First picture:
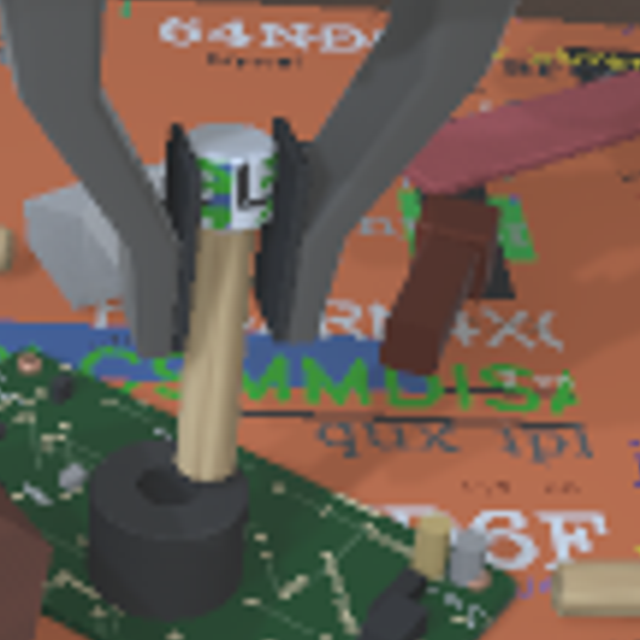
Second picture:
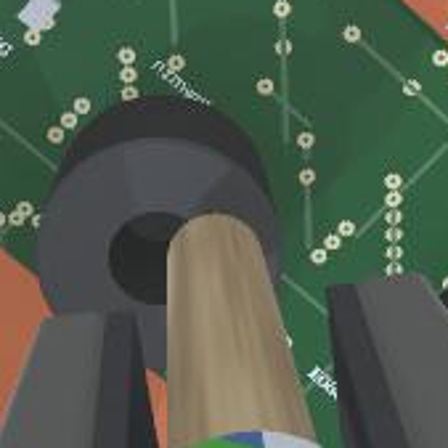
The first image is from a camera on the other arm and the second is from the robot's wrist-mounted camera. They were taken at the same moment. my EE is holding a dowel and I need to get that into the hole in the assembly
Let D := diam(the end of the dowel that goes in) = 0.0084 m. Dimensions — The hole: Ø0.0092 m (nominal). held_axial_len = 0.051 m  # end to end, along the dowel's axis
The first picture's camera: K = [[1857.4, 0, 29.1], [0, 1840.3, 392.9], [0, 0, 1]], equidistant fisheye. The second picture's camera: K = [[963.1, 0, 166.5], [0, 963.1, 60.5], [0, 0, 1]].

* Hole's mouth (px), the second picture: (158, 258)
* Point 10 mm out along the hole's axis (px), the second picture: (155, 309)
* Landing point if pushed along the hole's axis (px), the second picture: (213, 247)
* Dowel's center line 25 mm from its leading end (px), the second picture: (233, 391)
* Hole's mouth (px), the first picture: (169, 485)
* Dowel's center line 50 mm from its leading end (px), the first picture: (228, 145)

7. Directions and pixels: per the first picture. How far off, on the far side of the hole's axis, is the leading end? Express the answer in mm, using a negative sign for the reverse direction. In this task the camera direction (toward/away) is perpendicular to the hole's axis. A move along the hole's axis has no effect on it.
1.9

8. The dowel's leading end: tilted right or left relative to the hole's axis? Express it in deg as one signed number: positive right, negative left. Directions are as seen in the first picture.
-0.2
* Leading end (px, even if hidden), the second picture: (214, 257)
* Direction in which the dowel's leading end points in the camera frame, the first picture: [-0.01, 0.85, 0.52]
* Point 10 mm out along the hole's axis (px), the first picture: (173, 430)
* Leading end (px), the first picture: (205, 467)
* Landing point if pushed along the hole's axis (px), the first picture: (204, 479)

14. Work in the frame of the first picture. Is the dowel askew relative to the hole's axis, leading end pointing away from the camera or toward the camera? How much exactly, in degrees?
Toward, 4.7°

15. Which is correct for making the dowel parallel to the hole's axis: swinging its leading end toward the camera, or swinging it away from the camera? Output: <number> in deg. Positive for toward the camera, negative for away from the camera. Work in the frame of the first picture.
-4.7

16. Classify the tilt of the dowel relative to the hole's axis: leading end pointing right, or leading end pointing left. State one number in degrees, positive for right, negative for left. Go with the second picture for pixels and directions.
-0.9
